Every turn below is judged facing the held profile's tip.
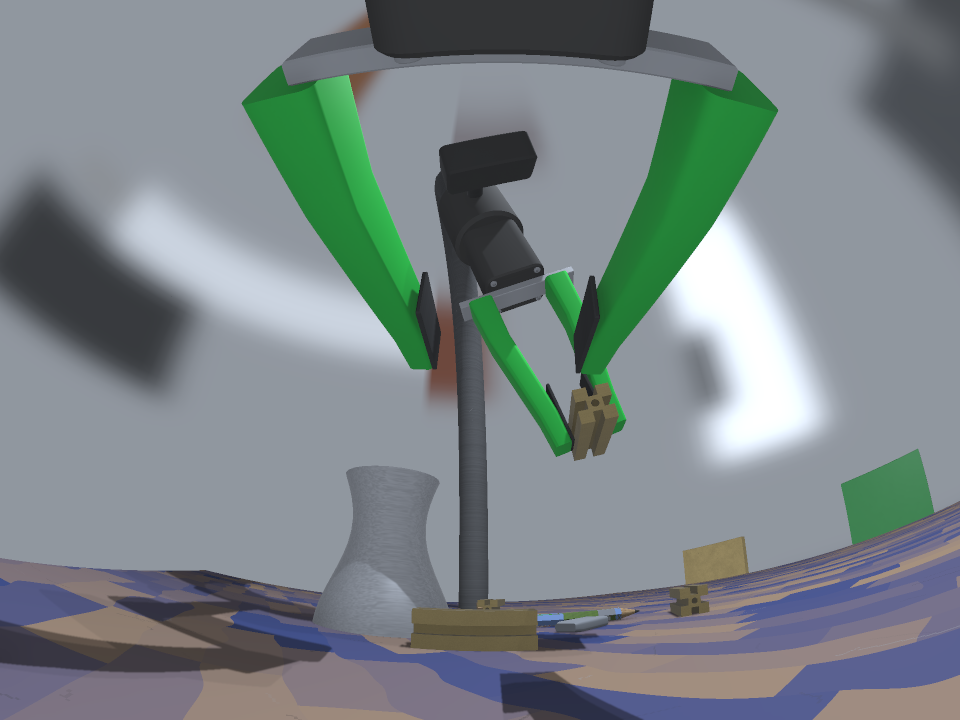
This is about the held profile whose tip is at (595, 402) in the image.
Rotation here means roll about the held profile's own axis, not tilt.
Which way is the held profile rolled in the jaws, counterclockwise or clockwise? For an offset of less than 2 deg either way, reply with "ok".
Clockwise
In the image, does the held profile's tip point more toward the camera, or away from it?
Toward
